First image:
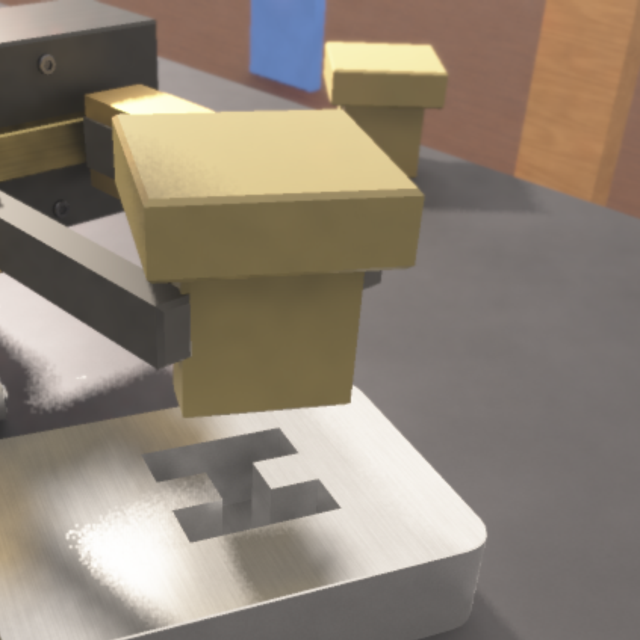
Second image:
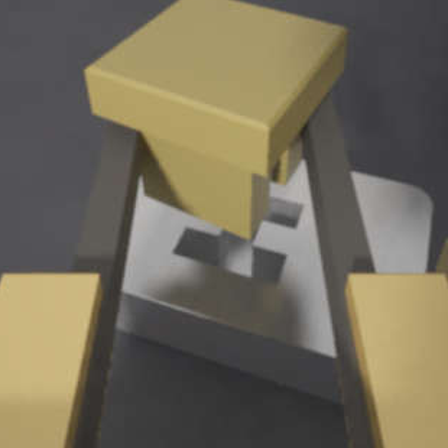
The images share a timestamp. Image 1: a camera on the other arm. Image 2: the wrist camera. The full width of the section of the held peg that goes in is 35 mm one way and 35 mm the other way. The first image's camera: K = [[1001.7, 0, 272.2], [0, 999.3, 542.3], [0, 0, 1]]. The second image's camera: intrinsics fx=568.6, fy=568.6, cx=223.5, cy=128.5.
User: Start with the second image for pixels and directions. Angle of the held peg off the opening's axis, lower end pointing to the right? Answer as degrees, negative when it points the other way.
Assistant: 0
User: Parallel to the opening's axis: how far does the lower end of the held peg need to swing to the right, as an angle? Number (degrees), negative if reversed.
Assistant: 0
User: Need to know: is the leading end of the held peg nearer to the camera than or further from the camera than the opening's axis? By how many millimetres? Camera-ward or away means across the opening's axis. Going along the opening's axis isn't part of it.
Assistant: Nearer, 3.0 mm
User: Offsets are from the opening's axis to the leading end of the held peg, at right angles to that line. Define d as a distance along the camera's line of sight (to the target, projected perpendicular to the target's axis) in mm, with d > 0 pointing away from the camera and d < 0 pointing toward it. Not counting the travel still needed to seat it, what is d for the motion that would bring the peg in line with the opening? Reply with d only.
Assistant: 3.0
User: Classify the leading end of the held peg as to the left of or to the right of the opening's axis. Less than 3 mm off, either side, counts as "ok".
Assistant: Left
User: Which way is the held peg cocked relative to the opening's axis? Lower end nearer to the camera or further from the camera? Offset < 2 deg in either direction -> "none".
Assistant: none
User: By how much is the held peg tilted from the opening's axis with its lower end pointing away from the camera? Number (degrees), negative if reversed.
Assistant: 0
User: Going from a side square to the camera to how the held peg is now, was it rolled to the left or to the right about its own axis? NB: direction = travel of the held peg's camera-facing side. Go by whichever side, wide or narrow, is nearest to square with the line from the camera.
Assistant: Left
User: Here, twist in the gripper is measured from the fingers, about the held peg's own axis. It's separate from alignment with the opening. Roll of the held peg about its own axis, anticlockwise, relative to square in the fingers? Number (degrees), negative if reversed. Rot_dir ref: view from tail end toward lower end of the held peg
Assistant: -29
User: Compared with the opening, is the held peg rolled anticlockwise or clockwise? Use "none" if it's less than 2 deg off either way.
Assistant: Clockwise
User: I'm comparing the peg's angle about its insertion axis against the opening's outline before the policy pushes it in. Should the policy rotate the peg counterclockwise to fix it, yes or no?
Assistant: Yes.
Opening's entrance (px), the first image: (238,480)
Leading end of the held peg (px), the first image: (249,371)
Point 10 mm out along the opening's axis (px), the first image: (238,443)
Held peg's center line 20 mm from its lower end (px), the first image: (252,285)
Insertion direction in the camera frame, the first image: [-0.03, 0.78, 0.63]
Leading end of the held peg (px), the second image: (224,180)
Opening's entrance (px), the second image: (240,228)
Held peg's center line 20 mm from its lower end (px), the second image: (224,129)
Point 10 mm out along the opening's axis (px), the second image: (241,207)
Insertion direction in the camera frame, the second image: [0.00, 0.77, 0.63]
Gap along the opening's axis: 24.9 mm
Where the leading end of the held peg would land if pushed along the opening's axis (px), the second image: (224,234)
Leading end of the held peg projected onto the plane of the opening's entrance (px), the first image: (247,466)
